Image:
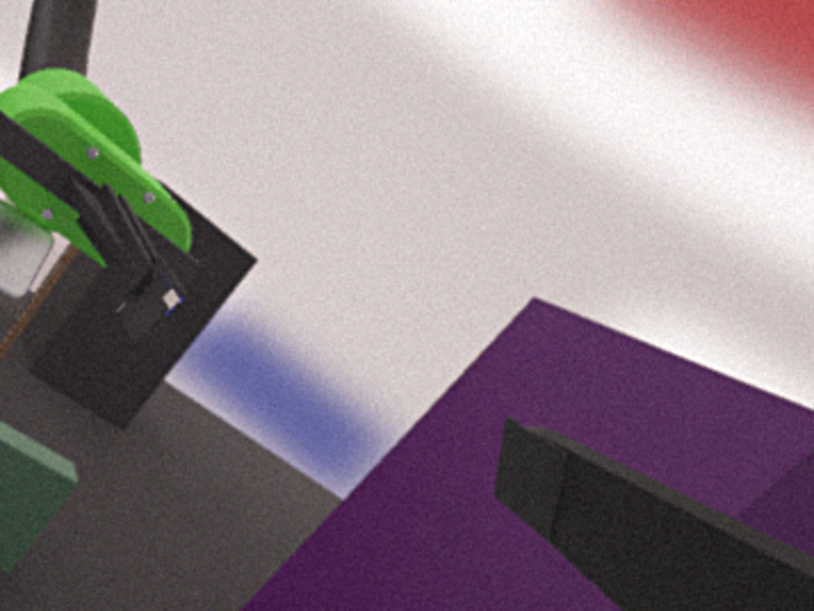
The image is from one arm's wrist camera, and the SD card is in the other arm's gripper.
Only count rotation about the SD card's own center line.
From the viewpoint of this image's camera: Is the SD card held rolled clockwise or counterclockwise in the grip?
clockwise
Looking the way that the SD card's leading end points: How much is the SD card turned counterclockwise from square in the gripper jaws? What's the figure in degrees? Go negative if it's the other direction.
6
